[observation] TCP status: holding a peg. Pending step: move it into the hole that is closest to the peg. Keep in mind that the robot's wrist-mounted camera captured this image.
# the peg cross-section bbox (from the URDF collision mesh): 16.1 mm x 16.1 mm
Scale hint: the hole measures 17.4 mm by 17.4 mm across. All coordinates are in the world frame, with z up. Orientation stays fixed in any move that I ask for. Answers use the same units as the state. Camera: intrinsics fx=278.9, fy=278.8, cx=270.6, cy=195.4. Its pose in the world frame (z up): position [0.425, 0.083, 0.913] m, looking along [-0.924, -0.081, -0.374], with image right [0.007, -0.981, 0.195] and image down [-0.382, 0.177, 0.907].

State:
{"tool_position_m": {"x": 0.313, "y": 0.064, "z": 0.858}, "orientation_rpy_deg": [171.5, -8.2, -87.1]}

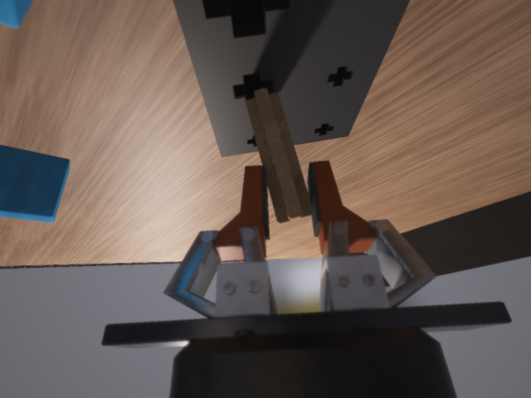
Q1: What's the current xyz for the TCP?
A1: {"x": 0.313, "y": 0.064, "z": 0.858}

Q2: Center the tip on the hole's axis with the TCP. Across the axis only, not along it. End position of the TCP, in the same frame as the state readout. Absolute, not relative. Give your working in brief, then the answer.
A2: Now at {"x": 0.313, "y": 0.064, "z": 0.858}
Move by {"x": 0.005, "y": 0.003, "z": 0.000}
x: 0.313 + 0.005 = 0.318
y: 0.064 + 0.003 = 0.067
z: 0.858 + 0.000 = 0.858
Answer: {"x": 0.318, "y": 0.067, "z": 0.858}

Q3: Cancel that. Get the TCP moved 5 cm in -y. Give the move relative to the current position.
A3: {"x": 0.000, "y": -0.050, "z": 0.000}
